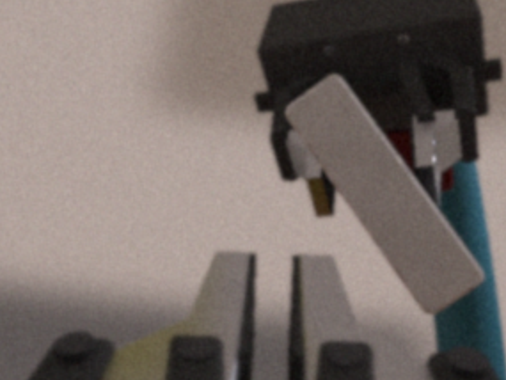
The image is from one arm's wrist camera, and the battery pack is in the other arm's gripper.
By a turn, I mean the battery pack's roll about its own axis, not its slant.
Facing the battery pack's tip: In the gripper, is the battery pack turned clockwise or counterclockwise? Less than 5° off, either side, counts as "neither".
Counterclockwise

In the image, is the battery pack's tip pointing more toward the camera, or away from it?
Toward

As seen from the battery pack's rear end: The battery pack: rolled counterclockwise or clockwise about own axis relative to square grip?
Clockwise
